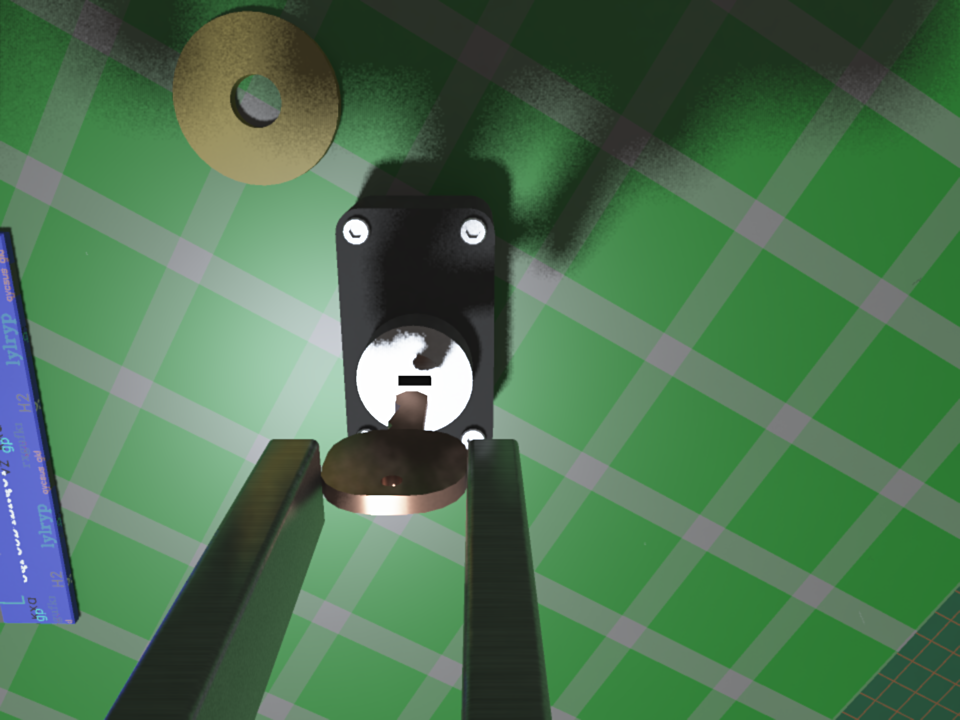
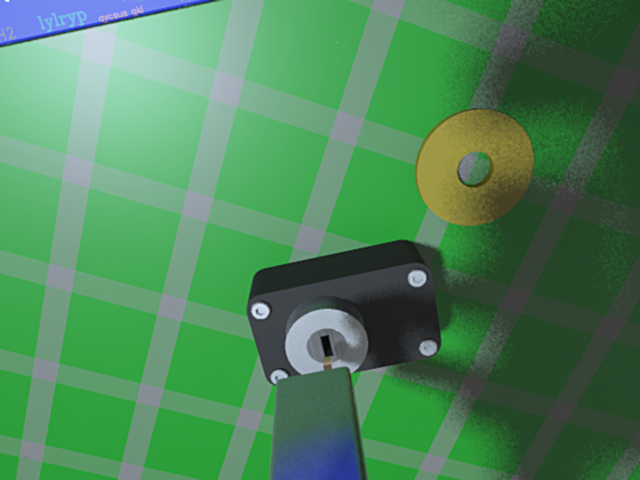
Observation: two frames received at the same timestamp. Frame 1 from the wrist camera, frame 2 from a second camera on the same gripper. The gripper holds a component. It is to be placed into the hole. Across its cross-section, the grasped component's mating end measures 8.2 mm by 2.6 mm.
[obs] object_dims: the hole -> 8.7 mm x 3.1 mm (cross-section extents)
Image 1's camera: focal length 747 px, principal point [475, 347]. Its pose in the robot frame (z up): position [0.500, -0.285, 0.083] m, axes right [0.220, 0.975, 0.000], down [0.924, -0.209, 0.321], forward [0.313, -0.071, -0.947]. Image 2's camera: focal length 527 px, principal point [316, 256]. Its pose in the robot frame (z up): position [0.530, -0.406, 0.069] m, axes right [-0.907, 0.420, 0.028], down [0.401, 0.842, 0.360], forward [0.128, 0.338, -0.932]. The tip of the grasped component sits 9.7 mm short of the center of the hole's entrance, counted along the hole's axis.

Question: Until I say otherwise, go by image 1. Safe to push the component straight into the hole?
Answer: Yes. It's lined up and straight, so slide it straight in.
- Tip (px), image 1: [411, 395]
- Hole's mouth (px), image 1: [414, 380]
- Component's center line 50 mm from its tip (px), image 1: [389, 503]
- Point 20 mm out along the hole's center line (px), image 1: [407, 412]
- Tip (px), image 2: [328, 361]
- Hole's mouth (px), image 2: [326, 346]
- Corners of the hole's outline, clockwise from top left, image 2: [319, 336], [328, 334], [333, 355], [324, 357]
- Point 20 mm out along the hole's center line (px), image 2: [329, 379]
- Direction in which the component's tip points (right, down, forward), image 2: [-0.03, -0.36, 0.93]
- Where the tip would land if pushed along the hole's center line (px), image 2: [326, 346]
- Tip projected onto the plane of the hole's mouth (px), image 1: [415, 380]
